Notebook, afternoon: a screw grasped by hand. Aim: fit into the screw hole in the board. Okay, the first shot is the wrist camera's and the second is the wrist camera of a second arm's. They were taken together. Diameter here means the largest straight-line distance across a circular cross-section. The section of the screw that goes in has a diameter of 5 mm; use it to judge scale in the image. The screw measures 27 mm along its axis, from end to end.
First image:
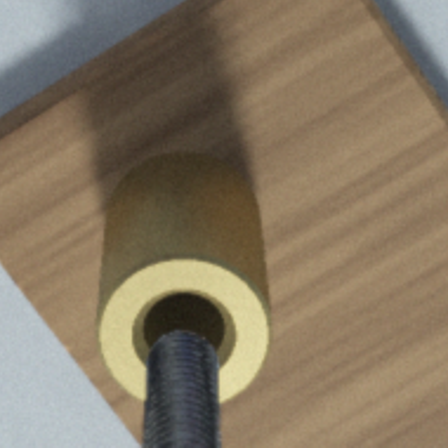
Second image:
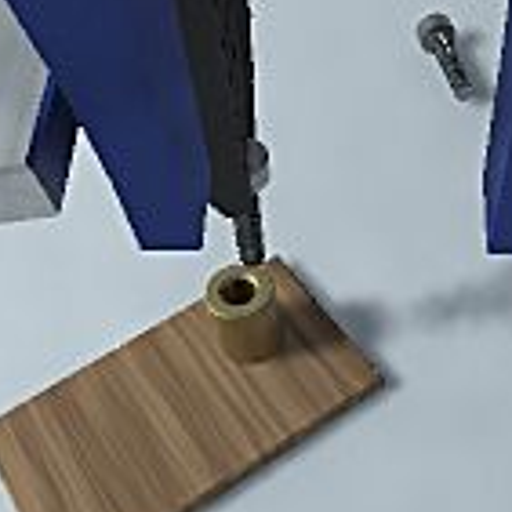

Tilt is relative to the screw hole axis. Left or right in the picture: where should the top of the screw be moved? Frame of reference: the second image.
Left
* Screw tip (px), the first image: (182,363)
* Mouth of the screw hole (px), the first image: (184,335)
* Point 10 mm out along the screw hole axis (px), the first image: (184,423)
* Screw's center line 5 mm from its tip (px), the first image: (182,405)
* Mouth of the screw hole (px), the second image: (239,289)
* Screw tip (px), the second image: (251,257)
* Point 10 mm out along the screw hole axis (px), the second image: (229,256)
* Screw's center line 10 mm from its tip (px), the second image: (247,221)
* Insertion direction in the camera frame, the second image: [0.05, 0.66, 0.75]
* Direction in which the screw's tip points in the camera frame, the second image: [-0.02, 0.67, 0.74]
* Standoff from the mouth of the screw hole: 9.0 mm
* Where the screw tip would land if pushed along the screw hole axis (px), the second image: (259,287)
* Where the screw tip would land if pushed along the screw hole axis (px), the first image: (182,289)
